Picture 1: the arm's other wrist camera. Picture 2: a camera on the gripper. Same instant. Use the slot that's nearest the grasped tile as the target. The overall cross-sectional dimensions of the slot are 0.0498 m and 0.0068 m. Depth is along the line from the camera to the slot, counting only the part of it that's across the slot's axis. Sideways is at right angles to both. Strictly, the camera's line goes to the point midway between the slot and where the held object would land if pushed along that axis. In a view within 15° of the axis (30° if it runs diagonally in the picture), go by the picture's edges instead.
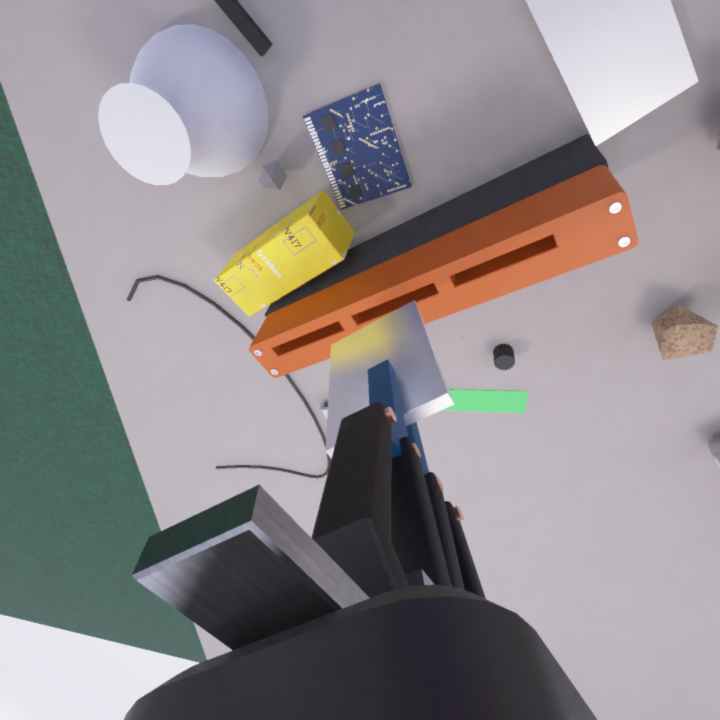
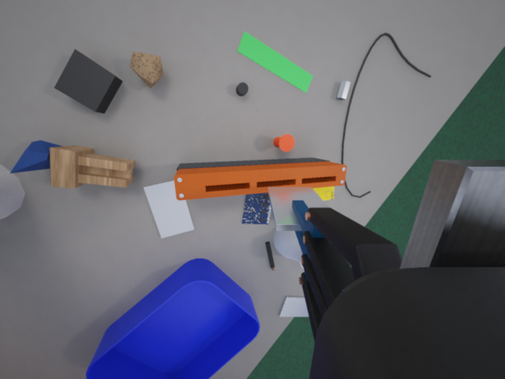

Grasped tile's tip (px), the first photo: [374, 327]
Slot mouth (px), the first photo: [393, 305]
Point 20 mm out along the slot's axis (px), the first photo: [388, 327]
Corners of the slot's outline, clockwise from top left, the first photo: [350, 316], [433, 283], [438, 293], [357, 325]
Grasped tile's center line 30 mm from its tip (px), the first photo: [378, 355]
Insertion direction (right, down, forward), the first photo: [0.17, -0.65, 0.75]
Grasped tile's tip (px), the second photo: [289, 189]
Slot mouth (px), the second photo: [276, 183]
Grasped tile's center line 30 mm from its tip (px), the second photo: [294, 199]
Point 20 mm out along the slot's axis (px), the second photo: [283, 187]
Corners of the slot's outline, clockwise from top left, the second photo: [257, 182], [295, 179], [295, 184], [257, 187]
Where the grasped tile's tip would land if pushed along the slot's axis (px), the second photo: [282, 184]
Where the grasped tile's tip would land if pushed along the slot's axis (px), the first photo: [379, 306]
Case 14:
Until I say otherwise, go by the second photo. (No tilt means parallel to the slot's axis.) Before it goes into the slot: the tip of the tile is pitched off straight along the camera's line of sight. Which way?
Away from the lens
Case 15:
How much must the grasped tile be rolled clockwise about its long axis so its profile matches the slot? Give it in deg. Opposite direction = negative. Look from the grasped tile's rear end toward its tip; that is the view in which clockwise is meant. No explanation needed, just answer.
0
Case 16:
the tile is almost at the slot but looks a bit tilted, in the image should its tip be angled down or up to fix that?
its tip should be angled down.
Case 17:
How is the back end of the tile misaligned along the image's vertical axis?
Tilted down
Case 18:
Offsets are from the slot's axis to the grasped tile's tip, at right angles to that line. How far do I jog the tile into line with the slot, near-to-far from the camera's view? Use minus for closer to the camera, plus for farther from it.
-7.4 mm
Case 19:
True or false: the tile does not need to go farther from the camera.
True
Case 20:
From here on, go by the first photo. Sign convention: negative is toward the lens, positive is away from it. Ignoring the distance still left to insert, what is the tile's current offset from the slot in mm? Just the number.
2.7
